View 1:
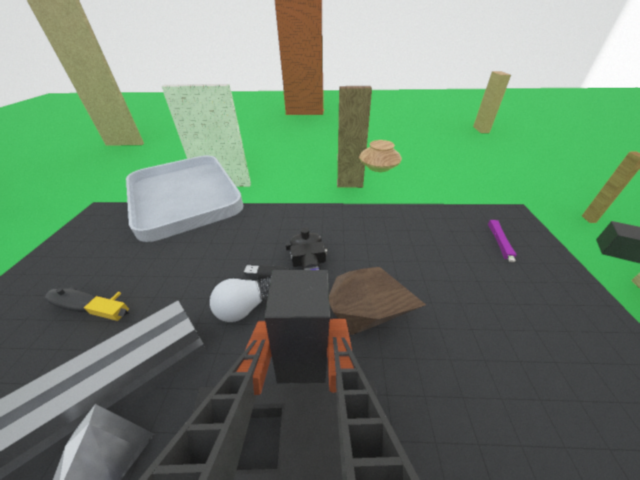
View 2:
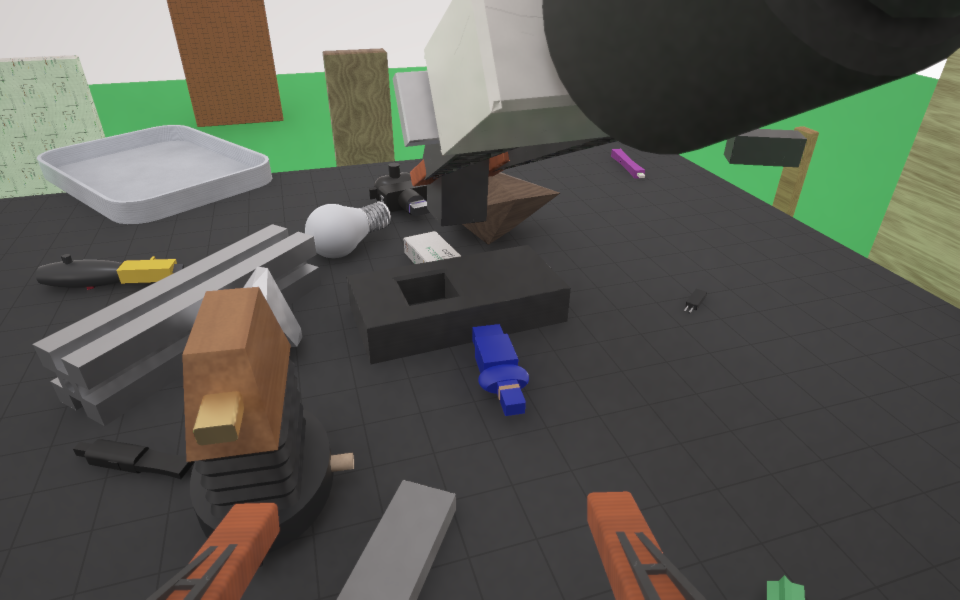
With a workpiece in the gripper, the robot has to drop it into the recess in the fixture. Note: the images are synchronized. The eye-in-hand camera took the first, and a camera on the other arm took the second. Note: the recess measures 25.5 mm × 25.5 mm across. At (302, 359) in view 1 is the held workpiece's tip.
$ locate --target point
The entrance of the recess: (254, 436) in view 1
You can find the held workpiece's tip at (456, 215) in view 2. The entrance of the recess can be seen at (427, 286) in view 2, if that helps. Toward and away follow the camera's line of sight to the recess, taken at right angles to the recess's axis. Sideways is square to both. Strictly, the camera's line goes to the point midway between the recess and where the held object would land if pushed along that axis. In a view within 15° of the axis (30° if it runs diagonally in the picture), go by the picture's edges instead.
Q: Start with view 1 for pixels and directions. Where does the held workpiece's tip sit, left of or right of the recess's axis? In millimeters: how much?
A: 34.0 mm right
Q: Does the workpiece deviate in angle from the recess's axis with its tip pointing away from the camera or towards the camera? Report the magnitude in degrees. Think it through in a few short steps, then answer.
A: If it were straight, the workpiece would be seen about 25° from end-on
It's seen about 26° from end-on
Its back end leans 26 - 25 = 1° away from the camera, so its tip points towards the camera
So: 1° towards
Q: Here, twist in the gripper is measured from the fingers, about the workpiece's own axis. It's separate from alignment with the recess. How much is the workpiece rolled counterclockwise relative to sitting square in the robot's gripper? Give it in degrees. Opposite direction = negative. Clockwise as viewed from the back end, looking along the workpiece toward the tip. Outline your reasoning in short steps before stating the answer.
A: Across its tip, its midline runs from (279, 359) to (324, 358)
Square in the fingers, that would run from (279, 359) to (324, 359)
So it's rolled about 0°
So: 0
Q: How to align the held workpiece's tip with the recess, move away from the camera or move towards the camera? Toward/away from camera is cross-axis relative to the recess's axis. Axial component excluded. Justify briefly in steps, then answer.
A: View 1: tip at (302, 359), recess at (254, 436)
View 2: tip at (456, 215), recess at (427, 286)
Let g be the gap along the axis, d the offset away from view 1's camera, and s the offset to the right in view 1
s ≈ 34.0 mm
In view 1 it looks 10.3 mm out along the axis: 0.31 g + 0.9 d - 0.3 s = 10.3
In view 2 it looks 36.3 mm out along the axis: 0.86 g + 0.39 d + 0.33 s = 36.3
Solving: g = 22.3 mm, d = 15.1 mm
So: towards
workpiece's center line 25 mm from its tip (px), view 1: (300, 333)
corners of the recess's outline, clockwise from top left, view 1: (235, 408), (281, 406), (276, 468), (223, 470)
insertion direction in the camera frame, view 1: [0.02, 0.77, 0.64]
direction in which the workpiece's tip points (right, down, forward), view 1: [-0.02, 0.78, 0.62]
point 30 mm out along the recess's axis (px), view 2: (425, 230)
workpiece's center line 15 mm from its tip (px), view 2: (456, 187)
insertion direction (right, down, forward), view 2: [-0.01, 0.85, 0.53]
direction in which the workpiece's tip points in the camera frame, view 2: [-0.04, 0.87, 0.50]
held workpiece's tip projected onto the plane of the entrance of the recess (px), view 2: (456, 253)
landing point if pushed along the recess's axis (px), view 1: (304, 376)
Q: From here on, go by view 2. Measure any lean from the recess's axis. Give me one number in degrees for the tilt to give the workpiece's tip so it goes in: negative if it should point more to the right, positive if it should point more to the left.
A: -2°
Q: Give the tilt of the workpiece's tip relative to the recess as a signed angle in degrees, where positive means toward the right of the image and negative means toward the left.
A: -2°
